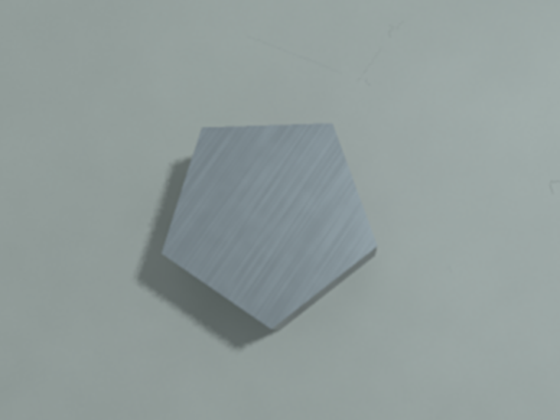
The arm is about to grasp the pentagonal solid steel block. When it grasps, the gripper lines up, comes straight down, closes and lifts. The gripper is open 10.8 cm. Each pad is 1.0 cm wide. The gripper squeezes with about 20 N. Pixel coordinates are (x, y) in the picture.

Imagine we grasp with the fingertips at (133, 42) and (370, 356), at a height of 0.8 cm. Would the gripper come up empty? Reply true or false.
false
